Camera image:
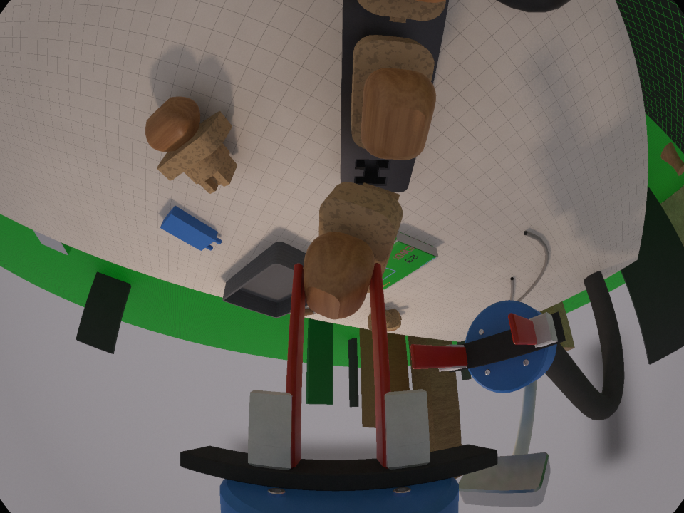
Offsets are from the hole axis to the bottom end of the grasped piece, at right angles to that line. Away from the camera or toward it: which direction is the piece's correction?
Away from the camera.

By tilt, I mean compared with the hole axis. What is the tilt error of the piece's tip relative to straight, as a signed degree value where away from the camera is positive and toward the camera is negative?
+14°

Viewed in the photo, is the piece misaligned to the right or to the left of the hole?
Right

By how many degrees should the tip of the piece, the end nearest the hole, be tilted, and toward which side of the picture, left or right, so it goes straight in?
22° to the left

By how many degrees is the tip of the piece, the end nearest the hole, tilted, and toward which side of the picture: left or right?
22° to the right

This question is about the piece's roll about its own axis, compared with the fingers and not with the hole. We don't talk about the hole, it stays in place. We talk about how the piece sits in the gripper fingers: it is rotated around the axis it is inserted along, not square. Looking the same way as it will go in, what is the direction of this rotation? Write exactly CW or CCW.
CW

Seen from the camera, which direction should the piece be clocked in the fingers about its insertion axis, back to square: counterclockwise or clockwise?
counterclockwise
